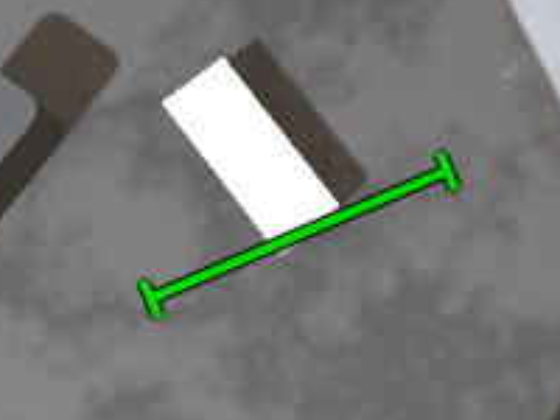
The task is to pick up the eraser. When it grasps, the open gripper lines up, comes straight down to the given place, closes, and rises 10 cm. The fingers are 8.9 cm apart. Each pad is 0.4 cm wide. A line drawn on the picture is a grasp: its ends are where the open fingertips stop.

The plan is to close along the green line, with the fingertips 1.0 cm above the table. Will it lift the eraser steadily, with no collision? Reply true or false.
false
